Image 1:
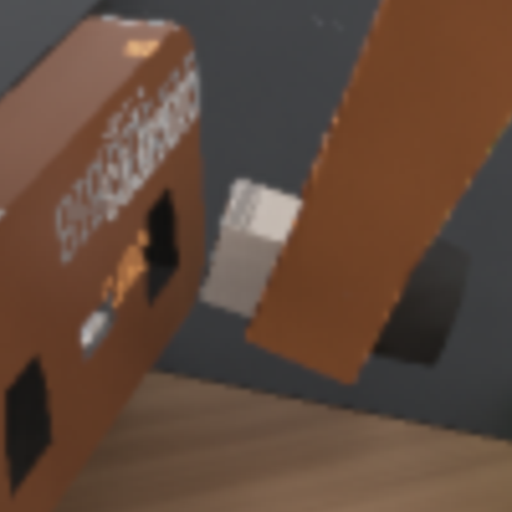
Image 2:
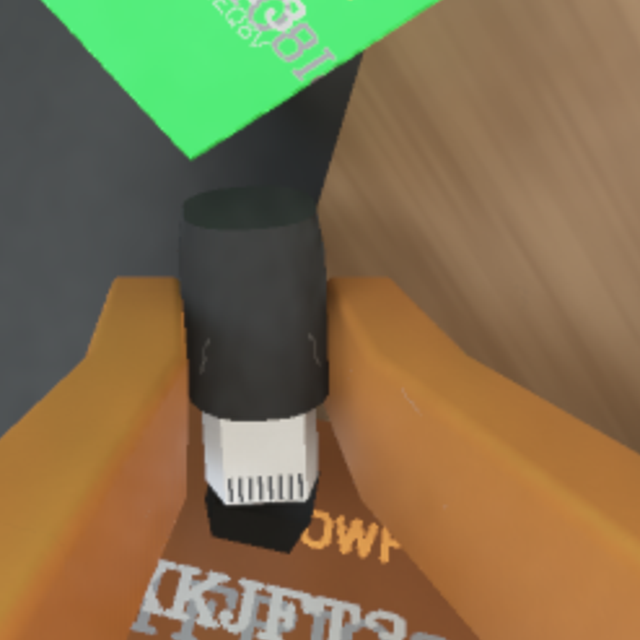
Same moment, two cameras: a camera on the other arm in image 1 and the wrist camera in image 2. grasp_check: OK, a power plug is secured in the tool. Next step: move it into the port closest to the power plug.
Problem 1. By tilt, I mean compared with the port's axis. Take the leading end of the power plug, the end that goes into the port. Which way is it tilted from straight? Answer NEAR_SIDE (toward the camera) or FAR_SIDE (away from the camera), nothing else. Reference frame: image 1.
NEAR_SIDE
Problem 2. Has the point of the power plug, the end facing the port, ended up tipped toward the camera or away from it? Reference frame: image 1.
Toward the camera
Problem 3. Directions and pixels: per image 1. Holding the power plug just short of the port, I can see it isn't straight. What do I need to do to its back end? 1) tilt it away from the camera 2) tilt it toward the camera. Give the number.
2
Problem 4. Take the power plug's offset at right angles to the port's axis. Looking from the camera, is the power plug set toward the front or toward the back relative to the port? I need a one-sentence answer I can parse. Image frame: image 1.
It is set toward the front.
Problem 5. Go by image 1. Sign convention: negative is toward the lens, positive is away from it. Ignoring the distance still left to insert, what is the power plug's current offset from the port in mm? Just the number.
-1.3
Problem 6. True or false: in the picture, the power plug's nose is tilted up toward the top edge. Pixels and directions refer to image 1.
True
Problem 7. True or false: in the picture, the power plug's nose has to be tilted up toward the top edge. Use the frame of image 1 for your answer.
False
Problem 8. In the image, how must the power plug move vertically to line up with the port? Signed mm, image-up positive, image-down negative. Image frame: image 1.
-2.4 mm
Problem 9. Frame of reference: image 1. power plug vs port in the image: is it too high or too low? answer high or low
high
